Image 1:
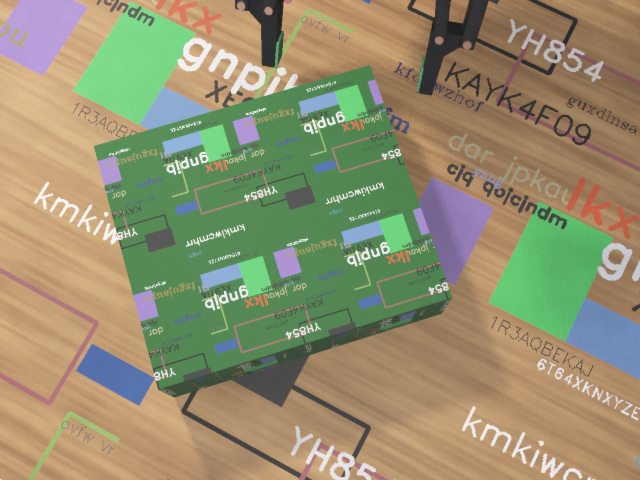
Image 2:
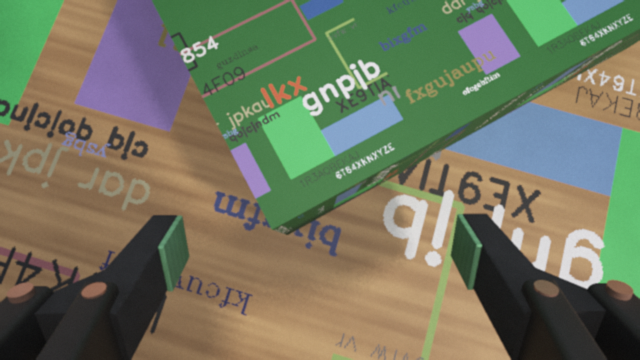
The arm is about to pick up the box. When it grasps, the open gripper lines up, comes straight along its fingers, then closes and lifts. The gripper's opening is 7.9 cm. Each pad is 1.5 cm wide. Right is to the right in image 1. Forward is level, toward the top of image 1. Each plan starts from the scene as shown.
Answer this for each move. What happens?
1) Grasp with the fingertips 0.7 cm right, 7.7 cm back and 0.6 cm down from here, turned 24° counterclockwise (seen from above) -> A finger hits the box on the way in.
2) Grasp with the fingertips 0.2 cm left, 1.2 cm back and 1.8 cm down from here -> It slips out as the fingers close.
